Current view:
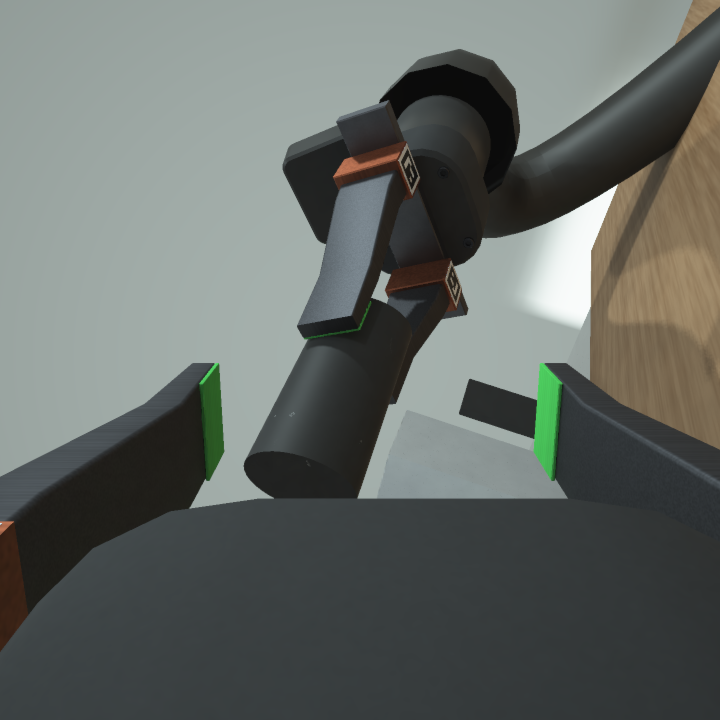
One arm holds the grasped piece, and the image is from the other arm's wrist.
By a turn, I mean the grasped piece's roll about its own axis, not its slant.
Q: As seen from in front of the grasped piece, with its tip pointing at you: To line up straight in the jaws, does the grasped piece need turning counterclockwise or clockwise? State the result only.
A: Counterclockwise
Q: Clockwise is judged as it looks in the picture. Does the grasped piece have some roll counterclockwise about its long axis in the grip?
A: No
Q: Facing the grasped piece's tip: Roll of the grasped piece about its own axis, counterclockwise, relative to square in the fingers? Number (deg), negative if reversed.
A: -31
